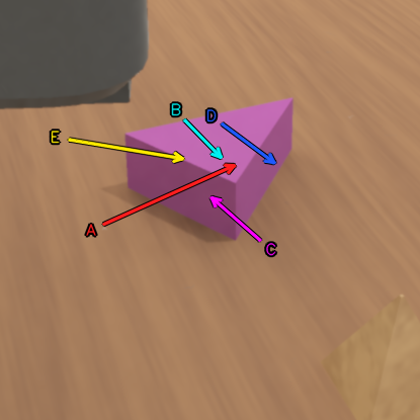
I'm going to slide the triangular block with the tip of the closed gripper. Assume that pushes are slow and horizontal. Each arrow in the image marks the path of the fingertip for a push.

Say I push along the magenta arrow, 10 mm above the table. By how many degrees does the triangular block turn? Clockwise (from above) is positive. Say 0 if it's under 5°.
16
